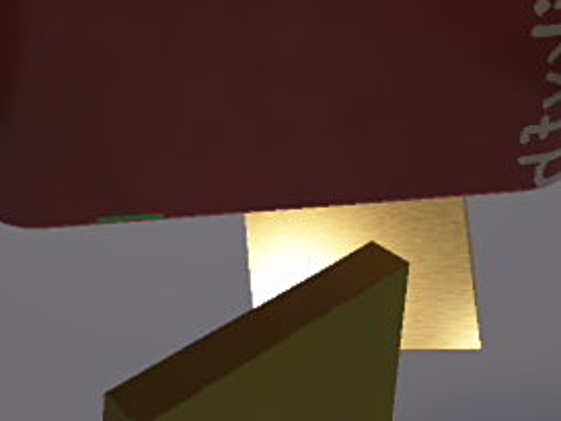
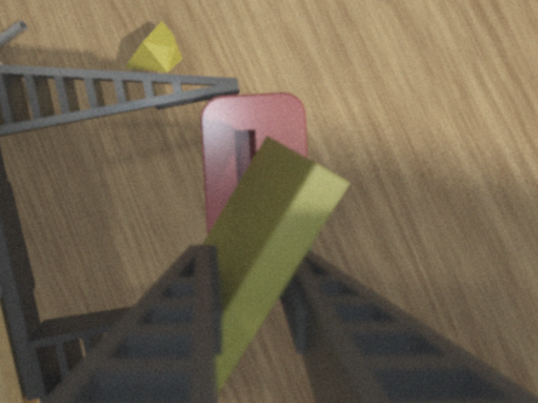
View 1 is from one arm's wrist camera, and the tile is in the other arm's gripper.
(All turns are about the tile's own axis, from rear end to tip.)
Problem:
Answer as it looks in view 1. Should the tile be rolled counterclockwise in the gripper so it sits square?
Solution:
no
